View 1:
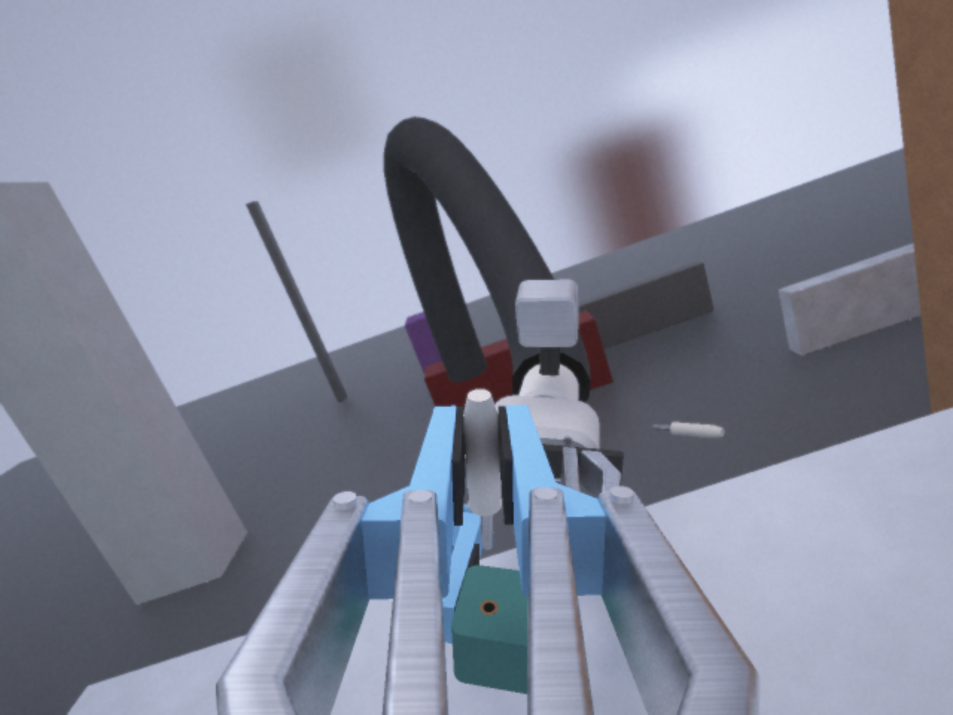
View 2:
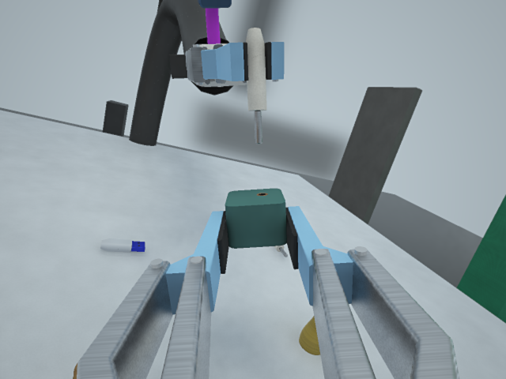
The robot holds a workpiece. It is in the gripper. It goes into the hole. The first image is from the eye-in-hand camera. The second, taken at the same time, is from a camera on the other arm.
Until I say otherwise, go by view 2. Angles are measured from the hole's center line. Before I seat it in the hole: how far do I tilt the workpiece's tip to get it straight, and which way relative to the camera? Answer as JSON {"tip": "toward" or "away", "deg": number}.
{"tip": "away", "deg": 4}
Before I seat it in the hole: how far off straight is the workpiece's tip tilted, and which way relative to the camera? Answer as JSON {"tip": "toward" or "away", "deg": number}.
{"tip": "toward", "deg": 4}
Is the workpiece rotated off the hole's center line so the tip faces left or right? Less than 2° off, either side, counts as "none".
none
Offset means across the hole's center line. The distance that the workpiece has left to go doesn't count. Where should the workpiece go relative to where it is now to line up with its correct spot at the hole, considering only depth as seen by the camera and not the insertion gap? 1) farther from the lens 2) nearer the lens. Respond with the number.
2
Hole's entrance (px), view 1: (489, 607)
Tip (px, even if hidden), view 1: (487, 546)
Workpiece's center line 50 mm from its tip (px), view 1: (480, 420)
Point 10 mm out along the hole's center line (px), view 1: (488, 586)
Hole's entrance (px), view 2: (262, 194)
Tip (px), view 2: (258, 143)
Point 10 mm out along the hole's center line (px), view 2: (261, 177)
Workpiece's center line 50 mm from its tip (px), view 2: (254, 47)
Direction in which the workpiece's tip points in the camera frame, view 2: [0.05, 0.98, 0.18]
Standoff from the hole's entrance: 29.0 mm
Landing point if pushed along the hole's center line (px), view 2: (261, 193)
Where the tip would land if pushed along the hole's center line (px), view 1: (489, 610)
